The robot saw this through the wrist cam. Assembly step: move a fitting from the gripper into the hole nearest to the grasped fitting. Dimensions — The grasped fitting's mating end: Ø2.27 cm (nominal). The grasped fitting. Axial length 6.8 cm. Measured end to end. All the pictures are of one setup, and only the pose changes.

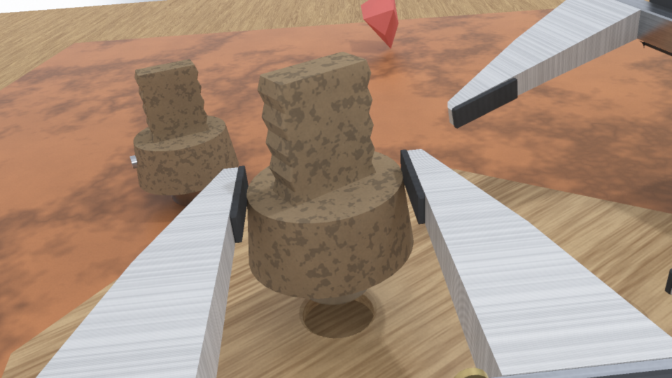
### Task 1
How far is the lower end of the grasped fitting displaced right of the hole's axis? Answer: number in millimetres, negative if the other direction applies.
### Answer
0.0

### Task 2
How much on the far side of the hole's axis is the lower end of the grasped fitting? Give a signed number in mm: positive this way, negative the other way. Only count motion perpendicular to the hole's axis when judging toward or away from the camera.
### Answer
0.0

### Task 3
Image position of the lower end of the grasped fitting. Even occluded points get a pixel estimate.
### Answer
[335, 281]

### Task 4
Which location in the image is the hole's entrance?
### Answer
[338, 309]

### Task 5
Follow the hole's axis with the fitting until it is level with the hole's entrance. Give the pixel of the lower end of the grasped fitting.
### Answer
[338, 309]

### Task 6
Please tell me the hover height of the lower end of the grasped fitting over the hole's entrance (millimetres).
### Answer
11.7 mm

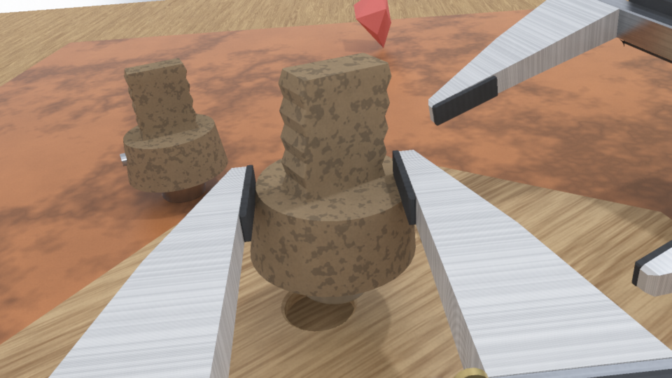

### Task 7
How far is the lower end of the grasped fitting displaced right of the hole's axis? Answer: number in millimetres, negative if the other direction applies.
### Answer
5.3

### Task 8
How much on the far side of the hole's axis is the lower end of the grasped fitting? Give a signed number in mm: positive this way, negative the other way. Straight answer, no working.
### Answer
-3.9

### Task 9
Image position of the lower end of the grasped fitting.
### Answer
[333, 280]

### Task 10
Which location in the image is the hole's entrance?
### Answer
[319, 303]

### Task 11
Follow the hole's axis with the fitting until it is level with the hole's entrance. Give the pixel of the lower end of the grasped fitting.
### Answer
[336, 309]

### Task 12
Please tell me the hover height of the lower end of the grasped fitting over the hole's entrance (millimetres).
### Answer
11.9 mm

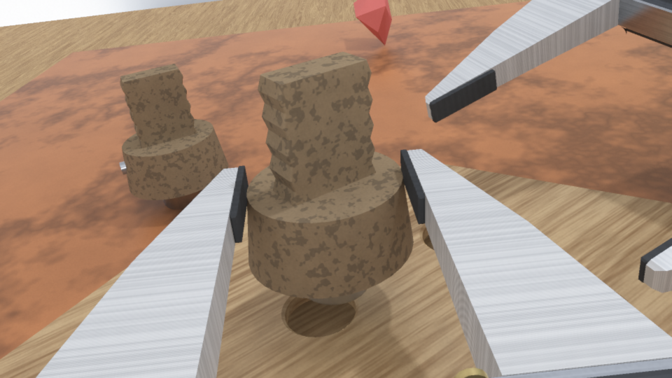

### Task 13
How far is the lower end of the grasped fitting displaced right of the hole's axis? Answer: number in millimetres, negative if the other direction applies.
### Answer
6.0

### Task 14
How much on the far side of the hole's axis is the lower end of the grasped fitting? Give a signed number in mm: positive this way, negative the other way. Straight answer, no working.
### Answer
-0.8

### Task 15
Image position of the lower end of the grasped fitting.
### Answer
[334, 281]

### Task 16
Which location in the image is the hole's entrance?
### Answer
[320, 308]

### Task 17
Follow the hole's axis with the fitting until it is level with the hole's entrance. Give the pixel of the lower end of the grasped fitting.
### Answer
[338, 306]

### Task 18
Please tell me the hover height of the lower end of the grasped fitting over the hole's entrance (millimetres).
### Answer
10.5 mm

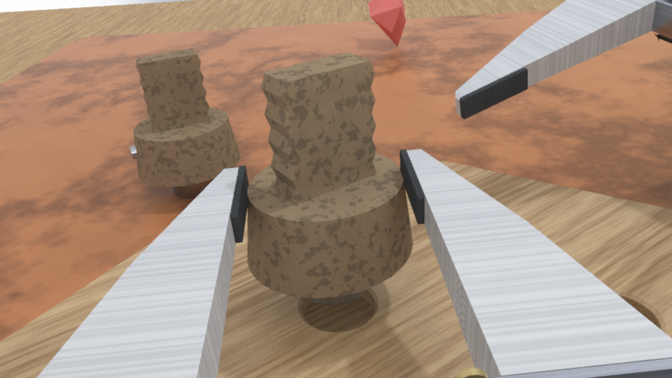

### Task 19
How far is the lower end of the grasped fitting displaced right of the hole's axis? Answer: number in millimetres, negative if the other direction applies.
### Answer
-0.9

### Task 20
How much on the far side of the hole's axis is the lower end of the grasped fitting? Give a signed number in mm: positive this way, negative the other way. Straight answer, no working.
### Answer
3.1

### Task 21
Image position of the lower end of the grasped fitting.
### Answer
[333, 282]

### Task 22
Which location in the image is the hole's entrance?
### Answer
[338, 303]

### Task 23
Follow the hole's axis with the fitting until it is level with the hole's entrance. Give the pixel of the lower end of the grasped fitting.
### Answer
[334, 297]

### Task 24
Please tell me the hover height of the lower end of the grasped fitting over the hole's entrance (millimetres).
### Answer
5.9 mm

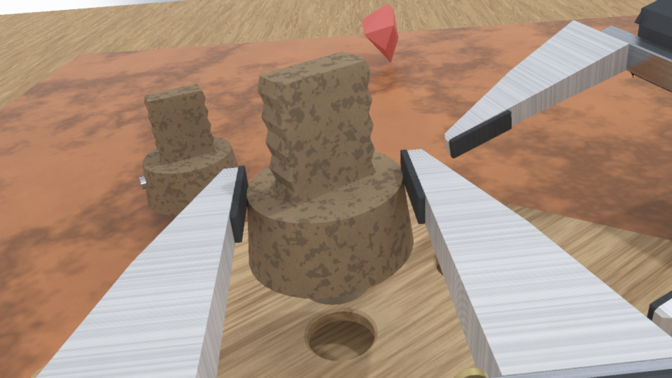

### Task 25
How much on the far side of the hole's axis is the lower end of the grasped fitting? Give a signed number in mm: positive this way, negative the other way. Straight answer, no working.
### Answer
-3.6

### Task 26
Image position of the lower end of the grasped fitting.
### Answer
[335, 281]

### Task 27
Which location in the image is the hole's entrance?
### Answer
[340, 332]

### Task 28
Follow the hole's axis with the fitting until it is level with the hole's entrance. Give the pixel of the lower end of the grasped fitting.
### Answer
[341, 340]

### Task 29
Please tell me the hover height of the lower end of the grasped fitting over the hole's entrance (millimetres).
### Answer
25.3 mm

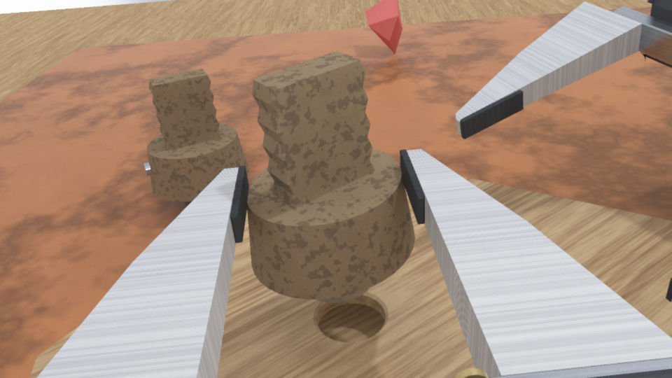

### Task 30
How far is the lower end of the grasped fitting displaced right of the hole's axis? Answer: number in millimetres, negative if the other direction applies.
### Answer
-2.9

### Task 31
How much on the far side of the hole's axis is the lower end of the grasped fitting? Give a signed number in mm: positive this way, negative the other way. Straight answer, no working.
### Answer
-3.2

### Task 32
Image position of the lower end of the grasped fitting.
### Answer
[338, 278]

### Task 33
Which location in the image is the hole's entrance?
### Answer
[350, 314]

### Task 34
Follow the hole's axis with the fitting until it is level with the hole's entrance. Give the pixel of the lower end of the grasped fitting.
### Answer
[342, 322]

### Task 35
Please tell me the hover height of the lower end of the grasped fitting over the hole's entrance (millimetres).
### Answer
18.1 mm

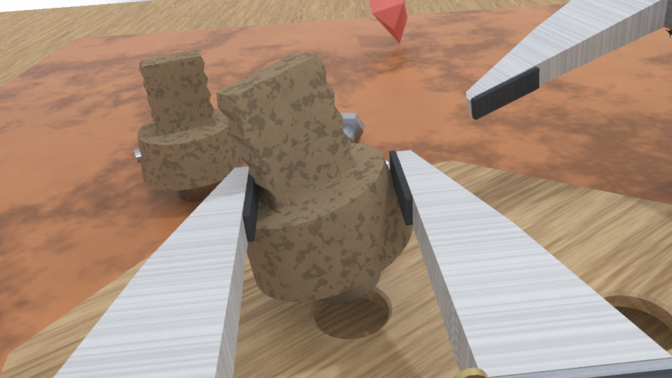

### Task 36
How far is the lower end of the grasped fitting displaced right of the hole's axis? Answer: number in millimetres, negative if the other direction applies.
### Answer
-0.6

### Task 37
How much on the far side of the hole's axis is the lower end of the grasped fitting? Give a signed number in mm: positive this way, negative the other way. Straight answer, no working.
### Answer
5.4

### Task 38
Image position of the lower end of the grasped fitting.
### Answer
[346, 279]

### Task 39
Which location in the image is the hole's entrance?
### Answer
[351, 309]

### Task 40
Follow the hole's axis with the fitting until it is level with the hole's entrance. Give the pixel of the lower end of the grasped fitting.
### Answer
[348, 297]

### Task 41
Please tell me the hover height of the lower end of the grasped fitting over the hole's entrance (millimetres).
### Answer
7.1 mm

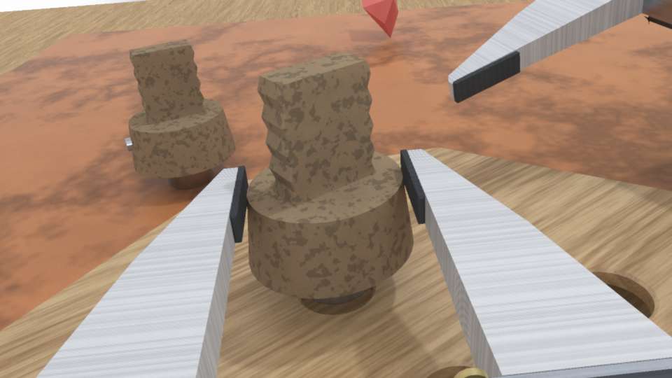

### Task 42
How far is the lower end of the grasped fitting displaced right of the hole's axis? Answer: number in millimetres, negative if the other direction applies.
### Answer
0.0

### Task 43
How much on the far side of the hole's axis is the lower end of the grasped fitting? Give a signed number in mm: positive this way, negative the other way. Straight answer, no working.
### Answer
0.0

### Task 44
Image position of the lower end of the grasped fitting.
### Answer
[335, 281]

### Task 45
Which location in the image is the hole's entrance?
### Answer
[335, 287]

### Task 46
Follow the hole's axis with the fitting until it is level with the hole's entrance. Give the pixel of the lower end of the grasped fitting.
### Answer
[335, 287]

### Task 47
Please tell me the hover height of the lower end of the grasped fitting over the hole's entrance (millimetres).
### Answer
2.4 mm
